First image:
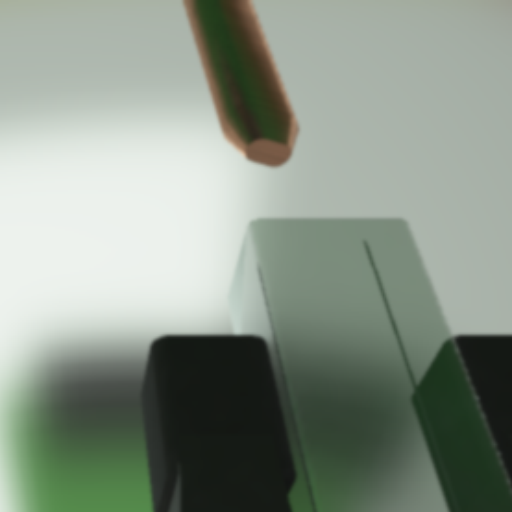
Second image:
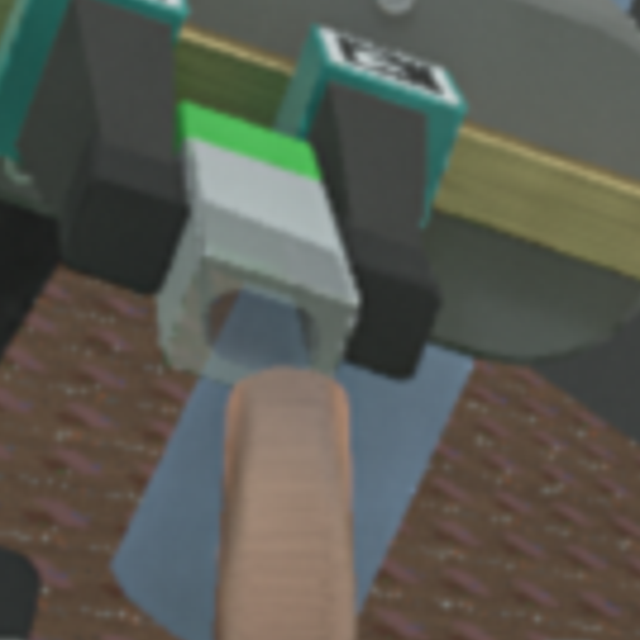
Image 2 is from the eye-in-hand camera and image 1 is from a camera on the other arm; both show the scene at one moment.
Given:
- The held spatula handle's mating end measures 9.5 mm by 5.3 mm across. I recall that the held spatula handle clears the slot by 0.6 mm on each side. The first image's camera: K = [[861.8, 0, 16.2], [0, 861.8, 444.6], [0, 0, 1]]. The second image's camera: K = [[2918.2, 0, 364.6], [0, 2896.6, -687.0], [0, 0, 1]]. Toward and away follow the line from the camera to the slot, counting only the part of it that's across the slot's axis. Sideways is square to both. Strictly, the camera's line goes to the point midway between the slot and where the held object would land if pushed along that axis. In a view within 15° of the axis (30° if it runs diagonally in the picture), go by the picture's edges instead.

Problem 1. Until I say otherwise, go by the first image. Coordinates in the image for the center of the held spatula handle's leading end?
(268, 153)

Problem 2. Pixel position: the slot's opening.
(312, 260)

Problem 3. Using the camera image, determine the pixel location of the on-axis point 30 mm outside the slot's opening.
(262, 83)

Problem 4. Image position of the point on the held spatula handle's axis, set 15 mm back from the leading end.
(241, 72)

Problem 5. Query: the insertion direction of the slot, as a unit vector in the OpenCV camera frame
[0.00, 0.82, -0.58]

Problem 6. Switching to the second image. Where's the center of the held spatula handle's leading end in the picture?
(288, 388)

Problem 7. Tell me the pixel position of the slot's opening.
(261, 333)

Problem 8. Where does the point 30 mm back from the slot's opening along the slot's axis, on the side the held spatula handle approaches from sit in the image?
(288, 466)

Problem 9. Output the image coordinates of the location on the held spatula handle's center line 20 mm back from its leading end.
(286, 493)

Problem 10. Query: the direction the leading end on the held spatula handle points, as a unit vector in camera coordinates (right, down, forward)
[-0.02, -0.02, 1.00]

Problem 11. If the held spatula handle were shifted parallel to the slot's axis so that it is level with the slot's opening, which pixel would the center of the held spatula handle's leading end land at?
(269, 304)

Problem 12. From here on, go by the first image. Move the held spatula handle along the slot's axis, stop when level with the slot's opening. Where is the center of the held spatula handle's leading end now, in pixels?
(303, 280)

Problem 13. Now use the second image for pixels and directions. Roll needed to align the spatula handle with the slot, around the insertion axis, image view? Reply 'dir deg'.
cw 19.9

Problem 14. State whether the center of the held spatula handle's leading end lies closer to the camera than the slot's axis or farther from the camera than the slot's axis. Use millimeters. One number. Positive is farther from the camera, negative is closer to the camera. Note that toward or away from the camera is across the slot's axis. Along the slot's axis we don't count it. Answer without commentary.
-2.4

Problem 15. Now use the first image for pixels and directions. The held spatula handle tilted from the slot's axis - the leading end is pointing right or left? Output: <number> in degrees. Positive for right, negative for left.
+2.2

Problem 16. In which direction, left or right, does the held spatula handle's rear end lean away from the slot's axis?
Left
